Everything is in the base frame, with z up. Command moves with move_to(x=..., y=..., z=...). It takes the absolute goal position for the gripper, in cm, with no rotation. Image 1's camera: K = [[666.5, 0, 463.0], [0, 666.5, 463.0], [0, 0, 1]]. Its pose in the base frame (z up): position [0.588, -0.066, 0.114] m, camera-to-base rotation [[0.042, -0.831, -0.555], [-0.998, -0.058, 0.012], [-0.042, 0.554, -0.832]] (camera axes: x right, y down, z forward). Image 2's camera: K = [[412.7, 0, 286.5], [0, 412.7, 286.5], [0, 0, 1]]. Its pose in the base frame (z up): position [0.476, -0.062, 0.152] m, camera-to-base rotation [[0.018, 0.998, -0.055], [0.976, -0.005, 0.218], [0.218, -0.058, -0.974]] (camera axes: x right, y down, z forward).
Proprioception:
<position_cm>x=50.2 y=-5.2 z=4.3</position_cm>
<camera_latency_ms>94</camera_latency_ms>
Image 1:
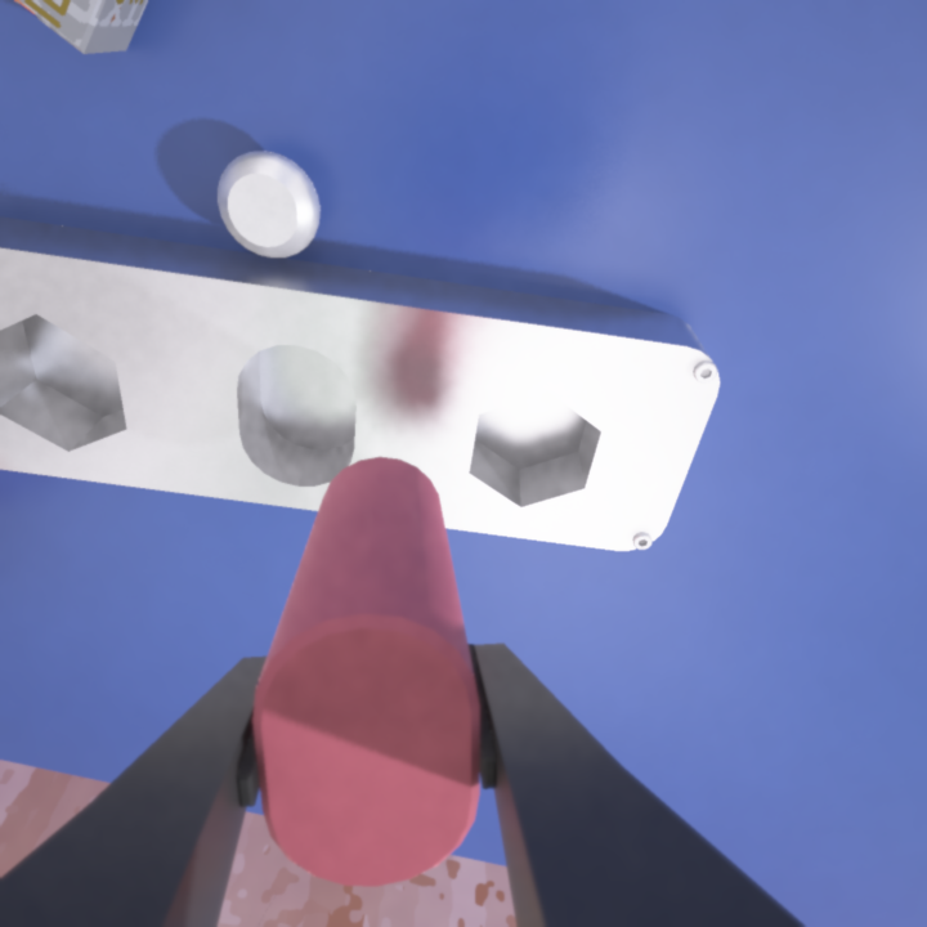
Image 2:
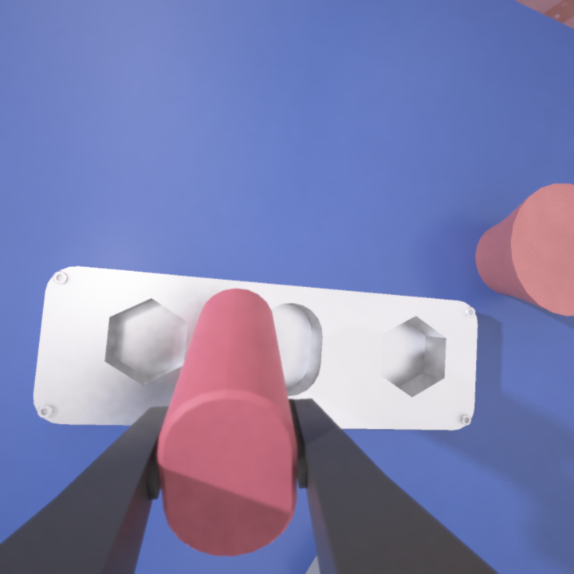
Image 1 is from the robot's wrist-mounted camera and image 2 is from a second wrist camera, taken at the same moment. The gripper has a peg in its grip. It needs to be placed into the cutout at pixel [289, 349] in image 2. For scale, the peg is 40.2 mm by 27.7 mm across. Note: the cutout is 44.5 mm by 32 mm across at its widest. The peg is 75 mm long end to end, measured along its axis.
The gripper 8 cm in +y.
move_to(x=50.2, y=2.8, z=4.3)

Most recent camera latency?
94 ms

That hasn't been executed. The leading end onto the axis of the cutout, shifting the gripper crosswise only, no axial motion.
move_to(x=51.0, y=-2.3, z=4.3)
